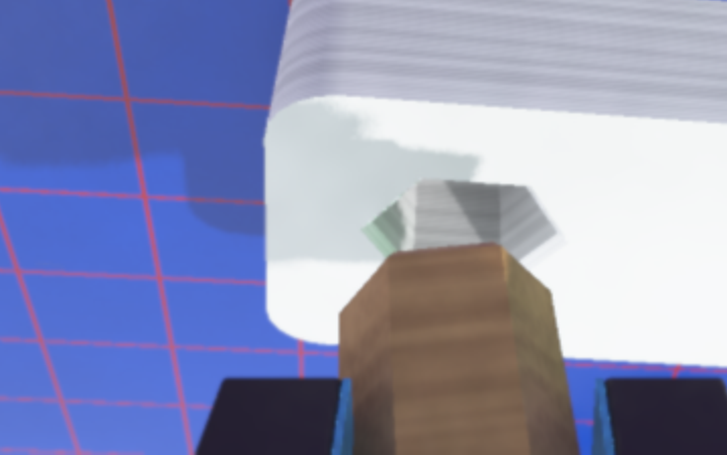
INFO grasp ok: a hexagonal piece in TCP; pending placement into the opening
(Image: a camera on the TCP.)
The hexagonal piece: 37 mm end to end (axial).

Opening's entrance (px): [465, 235]
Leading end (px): [445, 291]
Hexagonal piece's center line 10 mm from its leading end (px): [455, 405]
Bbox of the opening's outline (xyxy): [376, 185, 554, 281]
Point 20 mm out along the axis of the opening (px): [464, 434]
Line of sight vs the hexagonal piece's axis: 61.4°
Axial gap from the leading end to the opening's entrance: 12 mm
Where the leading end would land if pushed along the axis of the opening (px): [447, 176]
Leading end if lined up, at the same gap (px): [464, 349]
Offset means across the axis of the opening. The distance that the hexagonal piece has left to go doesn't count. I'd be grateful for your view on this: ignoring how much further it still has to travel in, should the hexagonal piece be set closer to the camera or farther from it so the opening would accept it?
farther
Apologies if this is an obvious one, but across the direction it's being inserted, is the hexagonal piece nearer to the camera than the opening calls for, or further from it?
nearer
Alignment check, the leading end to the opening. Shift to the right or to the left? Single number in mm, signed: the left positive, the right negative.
-2
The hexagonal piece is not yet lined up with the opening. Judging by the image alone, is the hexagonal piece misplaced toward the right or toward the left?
Toward the left
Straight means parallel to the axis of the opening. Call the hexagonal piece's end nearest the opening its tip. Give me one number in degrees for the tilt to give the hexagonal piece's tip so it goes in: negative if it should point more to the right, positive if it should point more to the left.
-6.2°
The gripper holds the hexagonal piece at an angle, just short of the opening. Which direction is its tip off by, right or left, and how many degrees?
Left, 6.2 degrees
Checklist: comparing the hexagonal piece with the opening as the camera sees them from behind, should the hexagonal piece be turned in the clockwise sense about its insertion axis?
Yes
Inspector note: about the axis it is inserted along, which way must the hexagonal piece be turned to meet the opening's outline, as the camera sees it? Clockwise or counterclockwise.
clockwise
